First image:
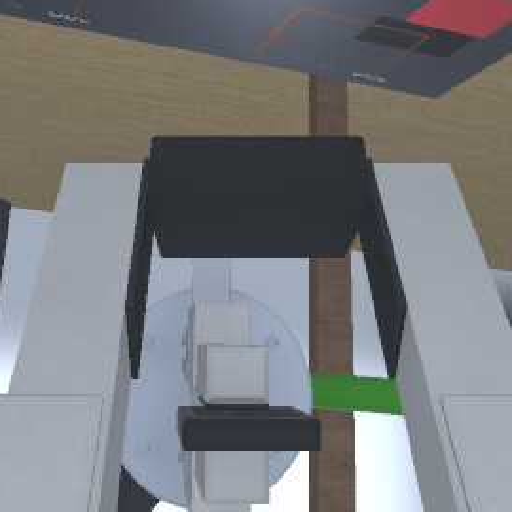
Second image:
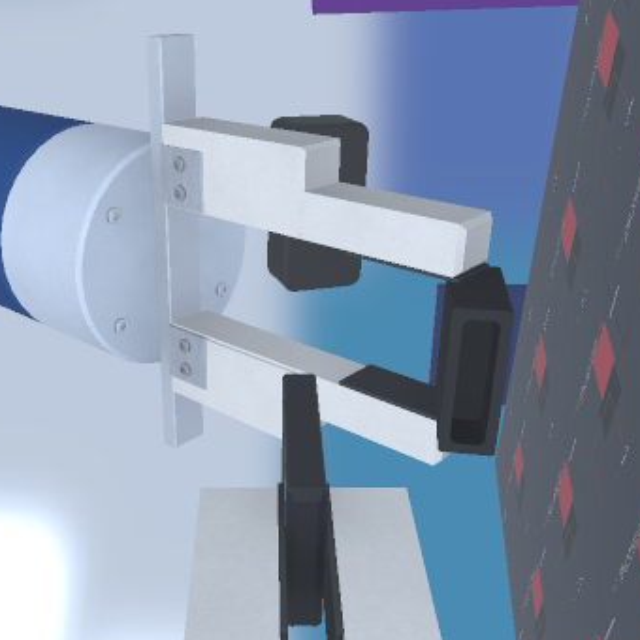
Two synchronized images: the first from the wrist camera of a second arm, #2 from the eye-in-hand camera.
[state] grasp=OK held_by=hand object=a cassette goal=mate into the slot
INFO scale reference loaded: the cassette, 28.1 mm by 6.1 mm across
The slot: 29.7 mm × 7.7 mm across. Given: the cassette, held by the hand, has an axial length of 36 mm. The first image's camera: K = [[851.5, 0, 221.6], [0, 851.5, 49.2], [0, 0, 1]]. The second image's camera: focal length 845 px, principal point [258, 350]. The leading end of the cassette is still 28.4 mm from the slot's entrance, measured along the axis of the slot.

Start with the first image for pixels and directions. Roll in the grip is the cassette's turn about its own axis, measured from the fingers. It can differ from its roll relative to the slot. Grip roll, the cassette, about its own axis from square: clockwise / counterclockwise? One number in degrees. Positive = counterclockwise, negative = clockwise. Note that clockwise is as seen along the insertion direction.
0

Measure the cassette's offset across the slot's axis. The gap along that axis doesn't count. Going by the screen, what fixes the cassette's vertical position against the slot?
Bring it higher

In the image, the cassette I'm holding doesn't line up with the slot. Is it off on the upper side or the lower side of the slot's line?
lower

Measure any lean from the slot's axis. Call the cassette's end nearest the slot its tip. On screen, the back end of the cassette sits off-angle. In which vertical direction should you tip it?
Down

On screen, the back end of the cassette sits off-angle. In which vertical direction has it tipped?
Up
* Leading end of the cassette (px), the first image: [252, 435]
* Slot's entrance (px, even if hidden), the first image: [252, 225]
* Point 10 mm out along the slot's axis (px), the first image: [250, 239]
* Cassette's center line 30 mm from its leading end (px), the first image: [238, 421]
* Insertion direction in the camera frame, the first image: [0.00, -0.46, -0.89]
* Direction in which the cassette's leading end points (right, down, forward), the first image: [0.08, -0.32, -0.94]
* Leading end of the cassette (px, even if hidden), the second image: [297, 433]
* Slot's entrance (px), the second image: [474, 384]
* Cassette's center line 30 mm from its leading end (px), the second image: [303, 539]
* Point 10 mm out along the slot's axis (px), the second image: [477, 406]
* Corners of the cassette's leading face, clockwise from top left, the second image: [288, 374], [310, 374], [306, 488], [286, 488]
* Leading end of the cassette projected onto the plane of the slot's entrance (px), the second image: [313, 370]
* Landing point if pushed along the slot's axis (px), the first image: [258, 425]

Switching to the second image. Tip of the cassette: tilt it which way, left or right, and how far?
9° to the right
